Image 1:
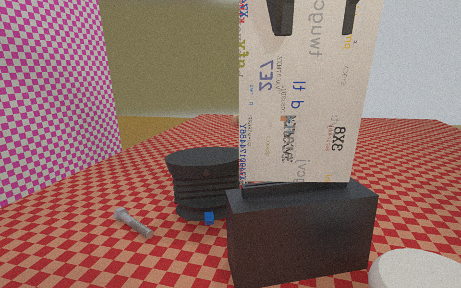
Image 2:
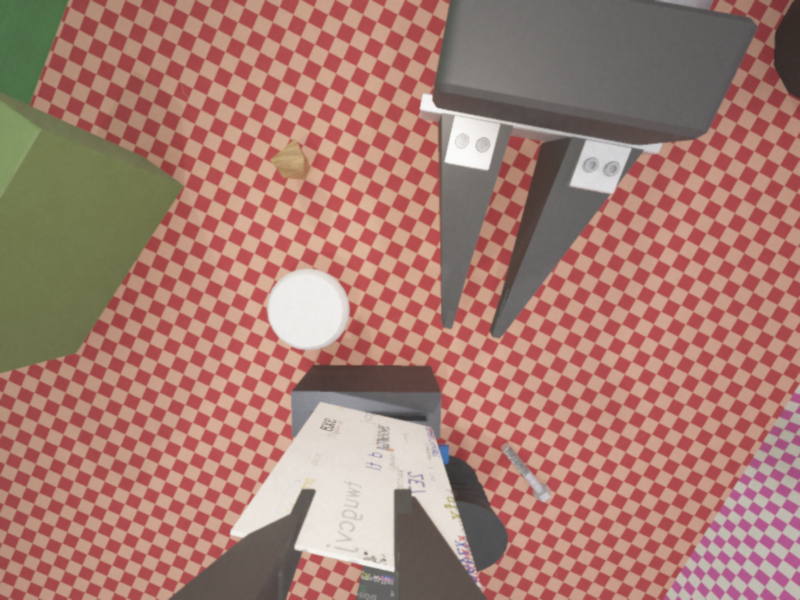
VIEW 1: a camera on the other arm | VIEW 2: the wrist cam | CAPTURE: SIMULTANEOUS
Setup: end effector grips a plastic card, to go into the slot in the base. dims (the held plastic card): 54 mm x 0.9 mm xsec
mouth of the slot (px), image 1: [295, 180]
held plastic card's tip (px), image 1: [293, 181]
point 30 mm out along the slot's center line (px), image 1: [298, 124]
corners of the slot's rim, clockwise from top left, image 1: [246, 185], [340, 175], [342, 176], [247, 186]
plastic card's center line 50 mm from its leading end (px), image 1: [303, 78]
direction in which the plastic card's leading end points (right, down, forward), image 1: [0.01, 0.93, 0.38]
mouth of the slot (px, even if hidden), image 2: [367, 425]
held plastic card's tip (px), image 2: [375, 415]
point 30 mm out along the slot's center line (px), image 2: [361, 462]
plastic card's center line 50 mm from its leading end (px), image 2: [368, 471]
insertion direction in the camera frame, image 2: [0.00, -0.09, 1.00]
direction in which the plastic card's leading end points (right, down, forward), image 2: [0.00, 0.00, 1.00]
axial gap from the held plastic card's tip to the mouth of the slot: 3 mm
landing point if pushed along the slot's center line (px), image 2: [376, 412]
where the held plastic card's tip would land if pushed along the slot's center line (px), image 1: [293, 187]
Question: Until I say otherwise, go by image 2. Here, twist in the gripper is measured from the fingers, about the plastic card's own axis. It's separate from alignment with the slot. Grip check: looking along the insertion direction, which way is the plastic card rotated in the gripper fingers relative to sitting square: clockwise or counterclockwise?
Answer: Clockwise
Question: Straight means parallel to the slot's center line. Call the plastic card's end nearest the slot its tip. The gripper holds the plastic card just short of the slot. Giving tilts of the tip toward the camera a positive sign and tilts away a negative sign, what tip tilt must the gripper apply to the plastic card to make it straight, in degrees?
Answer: +5°
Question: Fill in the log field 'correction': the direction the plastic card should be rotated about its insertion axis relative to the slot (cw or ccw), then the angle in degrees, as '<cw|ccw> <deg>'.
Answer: ccw 12
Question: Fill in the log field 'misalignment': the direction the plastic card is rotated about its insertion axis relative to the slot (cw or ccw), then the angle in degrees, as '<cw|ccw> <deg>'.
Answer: cw 12
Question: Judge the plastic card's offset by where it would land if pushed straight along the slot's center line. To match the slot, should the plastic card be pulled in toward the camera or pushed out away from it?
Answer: Pushed out
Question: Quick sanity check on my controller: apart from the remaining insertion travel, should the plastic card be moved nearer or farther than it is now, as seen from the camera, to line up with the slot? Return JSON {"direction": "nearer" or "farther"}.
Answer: {"direction": "farther"}
